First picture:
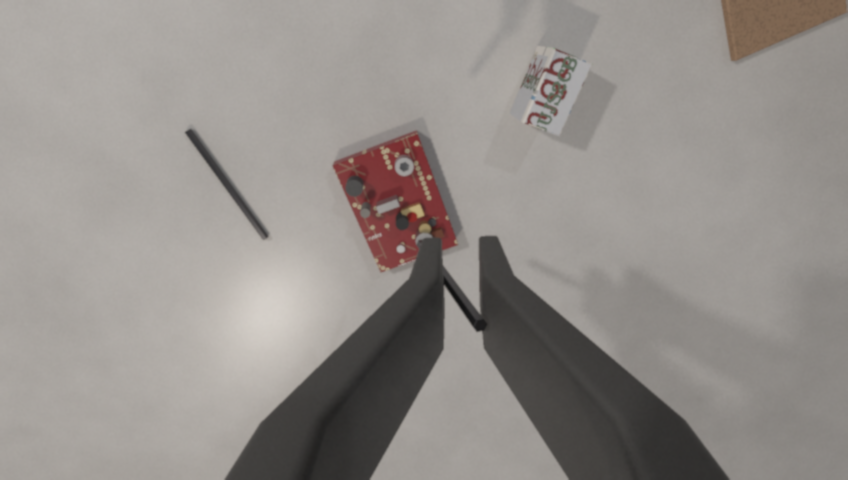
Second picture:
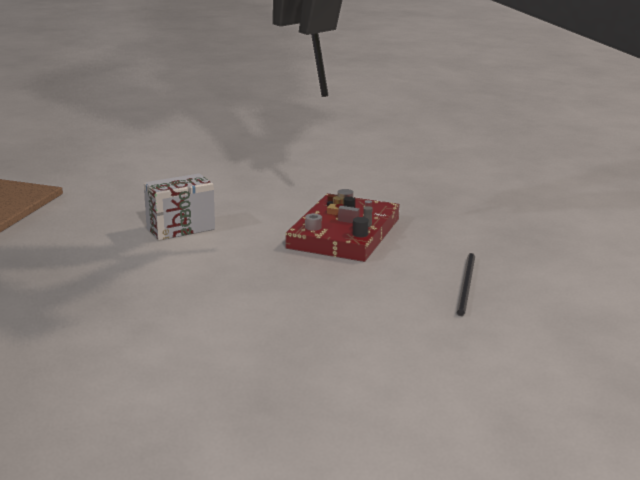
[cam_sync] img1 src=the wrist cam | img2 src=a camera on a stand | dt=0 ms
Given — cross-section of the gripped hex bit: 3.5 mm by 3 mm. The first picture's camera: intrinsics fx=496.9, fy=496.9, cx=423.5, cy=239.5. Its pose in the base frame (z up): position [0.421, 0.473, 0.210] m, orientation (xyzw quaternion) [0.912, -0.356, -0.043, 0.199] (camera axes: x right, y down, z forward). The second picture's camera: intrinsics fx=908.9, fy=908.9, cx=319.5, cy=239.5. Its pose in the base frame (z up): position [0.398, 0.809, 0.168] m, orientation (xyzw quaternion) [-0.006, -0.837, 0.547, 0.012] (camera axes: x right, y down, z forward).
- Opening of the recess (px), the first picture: [404, 166]
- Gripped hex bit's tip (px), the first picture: [421, 243]
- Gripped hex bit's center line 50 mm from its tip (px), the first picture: [473, 316]
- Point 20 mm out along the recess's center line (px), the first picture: [405, 180]
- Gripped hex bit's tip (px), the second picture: [325, 96]
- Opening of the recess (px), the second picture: [313, 216]
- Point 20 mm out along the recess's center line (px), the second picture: [314, 174]
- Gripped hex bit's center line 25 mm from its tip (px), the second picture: [315, 39]
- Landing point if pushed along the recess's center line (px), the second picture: [323, 207]
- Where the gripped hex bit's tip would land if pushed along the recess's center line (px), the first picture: [413, 193]
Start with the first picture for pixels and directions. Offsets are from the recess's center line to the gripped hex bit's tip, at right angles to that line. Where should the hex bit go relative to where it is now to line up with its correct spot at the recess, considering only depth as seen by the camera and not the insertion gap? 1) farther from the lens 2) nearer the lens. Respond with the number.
2
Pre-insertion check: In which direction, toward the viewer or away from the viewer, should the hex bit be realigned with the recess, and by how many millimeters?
Toward the viewer, 11 mm
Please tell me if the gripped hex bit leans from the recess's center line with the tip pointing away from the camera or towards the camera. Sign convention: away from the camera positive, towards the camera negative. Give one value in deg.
3
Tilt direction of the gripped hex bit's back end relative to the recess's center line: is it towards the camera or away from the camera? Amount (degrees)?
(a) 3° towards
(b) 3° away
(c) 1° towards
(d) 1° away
a
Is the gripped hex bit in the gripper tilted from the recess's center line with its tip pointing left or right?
Left
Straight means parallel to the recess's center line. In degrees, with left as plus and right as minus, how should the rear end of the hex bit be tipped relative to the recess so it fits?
+11°
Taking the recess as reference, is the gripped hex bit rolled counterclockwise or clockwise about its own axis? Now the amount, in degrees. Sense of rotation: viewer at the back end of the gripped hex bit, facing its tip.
Can't tell exactly from this view: probably between 24° clockwise and 5° counterclockwise. I'd look again from closer, or from another side.
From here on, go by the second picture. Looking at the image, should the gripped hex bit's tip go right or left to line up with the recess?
Left
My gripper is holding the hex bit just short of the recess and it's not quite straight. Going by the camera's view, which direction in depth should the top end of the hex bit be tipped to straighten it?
Toward the camera
